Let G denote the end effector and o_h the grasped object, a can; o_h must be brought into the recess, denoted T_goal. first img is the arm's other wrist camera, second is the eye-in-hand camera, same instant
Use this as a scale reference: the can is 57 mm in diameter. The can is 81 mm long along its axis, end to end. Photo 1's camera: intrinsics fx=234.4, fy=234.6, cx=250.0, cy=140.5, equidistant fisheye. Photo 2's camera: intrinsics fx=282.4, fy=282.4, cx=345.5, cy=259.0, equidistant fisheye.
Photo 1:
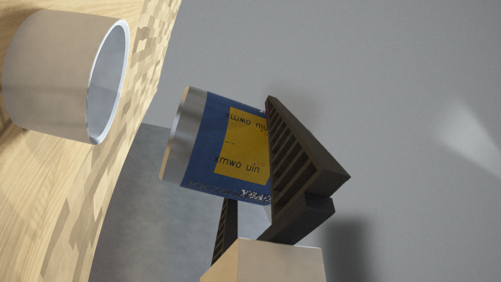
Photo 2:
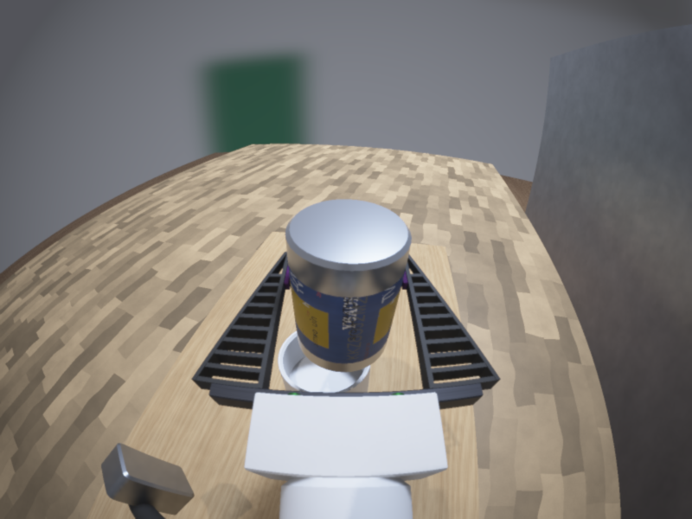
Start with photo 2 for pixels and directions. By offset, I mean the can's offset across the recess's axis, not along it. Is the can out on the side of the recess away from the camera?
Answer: No
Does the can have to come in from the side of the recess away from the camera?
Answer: No
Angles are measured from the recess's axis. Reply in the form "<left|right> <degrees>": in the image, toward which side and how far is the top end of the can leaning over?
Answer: right 2
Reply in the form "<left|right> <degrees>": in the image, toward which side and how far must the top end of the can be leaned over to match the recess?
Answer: left 2
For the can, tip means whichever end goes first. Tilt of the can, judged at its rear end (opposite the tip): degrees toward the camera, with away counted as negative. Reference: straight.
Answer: 6°
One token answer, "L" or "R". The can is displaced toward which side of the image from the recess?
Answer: R
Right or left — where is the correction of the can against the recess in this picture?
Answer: Left
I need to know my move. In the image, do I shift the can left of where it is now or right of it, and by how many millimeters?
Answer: Left of it, 14 mm
